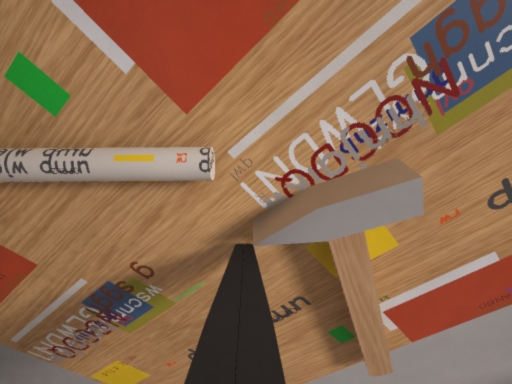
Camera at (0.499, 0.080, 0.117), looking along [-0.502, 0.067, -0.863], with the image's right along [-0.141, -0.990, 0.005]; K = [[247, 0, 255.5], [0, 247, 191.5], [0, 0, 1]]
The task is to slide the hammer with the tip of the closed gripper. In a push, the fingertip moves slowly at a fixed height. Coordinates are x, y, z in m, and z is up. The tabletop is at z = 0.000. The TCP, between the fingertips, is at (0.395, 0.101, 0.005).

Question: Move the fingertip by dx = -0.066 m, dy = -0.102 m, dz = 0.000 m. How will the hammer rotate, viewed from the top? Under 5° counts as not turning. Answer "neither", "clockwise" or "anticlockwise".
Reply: anticlockwise

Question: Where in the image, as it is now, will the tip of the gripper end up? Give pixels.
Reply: (399, 301)

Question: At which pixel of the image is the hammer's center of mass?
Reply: (345, 221)

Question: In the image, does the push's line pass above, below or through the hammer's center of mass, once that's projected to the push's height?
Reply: Below it

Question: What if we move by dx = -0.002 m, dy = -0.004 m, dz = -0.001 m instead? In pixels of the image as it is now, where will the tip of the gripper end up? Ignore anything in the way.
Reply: (251, 249)
